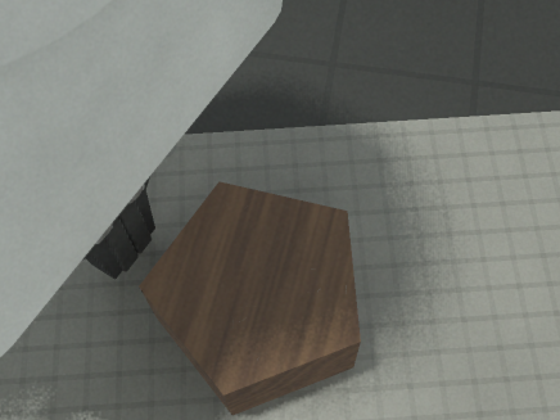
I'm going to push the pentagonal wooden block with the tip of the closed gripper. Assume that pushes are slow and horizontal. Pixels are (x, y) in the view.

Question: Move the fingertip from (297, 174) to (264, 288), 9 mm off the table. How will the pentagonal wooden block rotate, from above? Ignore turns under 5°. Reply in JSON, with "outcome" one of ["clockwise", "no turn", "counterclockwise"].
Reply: {"outcome": "no turn"}

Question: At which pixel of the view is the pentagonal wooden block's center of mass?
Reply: (260, 296)

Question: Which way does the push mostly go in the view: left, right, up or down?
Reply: down
